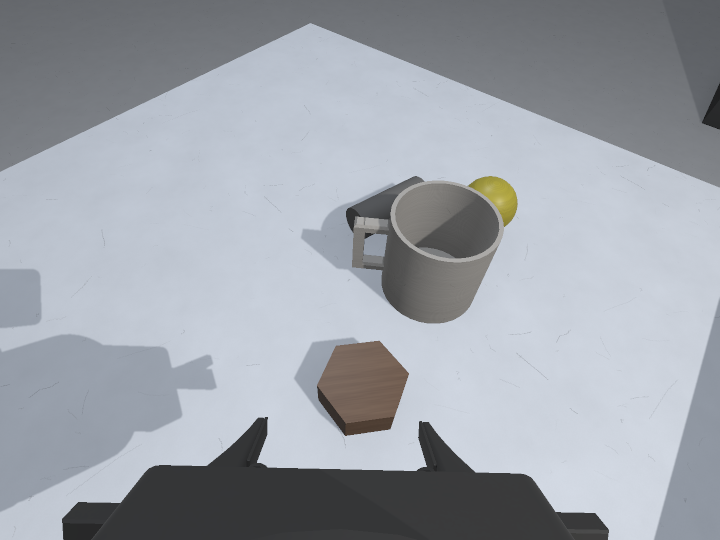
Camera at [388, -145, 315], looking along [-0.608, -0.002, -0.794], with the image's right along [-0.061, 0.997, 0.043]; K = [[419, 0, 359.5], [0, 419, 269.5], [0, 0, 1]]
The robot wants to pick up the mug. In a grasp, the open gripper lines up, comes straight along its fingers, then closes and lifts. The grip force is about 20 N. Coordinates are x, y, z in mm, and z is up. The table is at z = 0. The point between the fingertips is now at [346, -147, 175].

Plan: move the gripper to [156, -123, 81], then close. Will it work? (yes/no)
yes

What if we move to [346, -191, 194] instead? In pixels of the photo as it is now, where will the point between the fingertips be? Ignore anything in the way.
[194, 396]

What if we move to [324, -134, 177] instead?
[387, 364]
